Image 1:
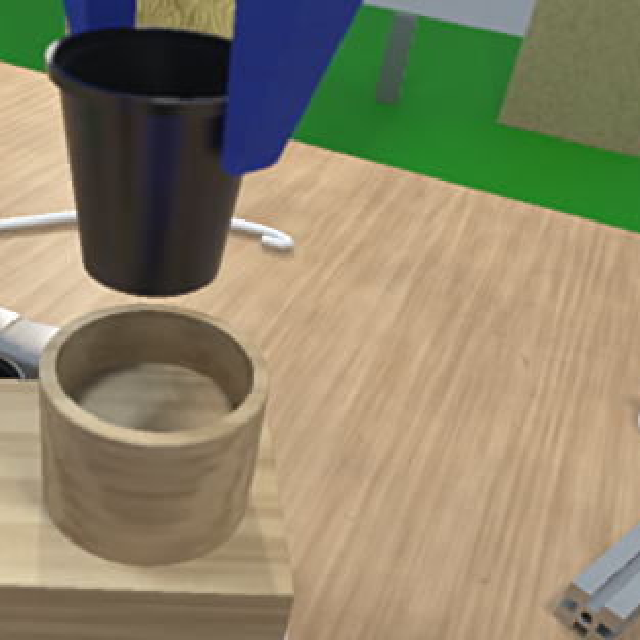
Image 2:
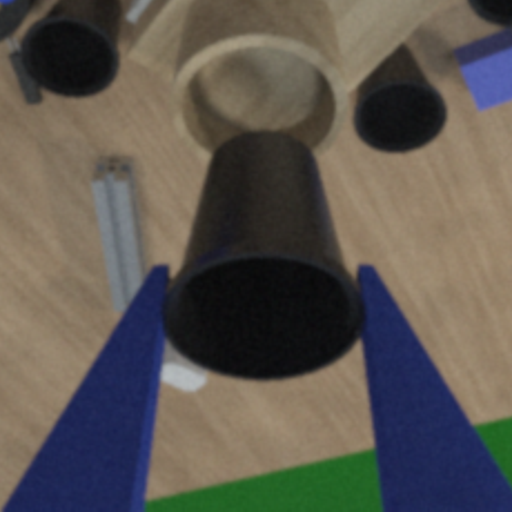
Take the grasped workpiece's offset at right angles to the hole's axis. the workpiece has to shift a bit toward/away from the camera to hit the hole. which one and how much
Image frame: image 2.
away, 1.9 mm
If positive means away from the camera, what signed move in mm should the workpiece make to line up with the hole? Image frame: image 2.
+1.9 mm
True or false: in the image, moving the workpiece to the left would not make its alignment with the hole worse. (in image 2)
True
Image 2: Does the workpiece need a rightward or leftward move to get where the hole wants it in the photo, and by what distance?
Leftward, 1.0 mm
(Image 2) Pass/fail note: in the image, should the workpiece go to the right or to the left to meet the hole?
To the left
